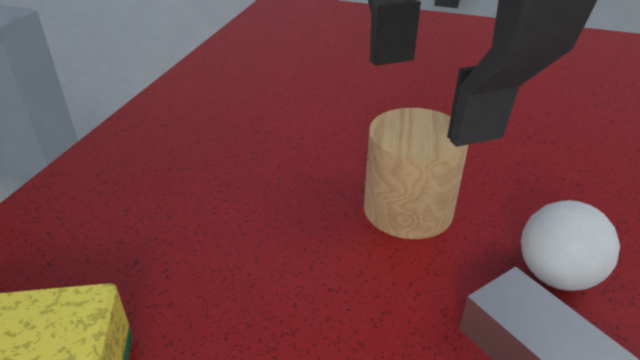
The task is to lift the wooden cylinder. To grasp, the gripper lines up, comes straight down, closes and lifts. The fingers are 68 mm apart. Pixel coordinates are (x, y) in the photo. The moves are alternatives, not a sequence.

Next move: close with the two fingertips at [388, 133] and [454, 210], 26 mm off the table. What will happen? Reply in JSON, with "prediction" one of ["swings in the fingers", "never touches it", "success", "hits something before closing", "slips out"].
{"prediction": "success"}

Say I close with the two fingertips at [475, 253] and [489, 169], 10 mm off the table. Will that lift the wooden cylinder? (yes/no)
no

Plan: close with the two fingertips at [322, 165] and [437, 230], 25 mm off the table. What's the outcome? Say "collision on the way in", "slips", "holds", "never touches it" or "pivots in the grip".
slips

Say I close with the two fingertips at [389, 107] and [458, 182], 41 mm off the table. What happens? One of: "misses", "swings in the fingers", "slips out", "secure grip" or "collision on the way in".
secure grip

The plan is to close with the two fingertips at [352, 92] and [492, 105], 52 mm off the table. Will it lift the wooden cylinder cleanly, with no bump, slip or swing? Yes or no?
No

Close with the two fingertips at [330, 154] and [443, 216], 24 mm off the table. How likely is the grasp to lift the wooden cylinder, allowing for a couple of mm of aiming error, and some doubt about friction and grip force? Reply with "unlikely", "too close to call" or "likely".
too close to call
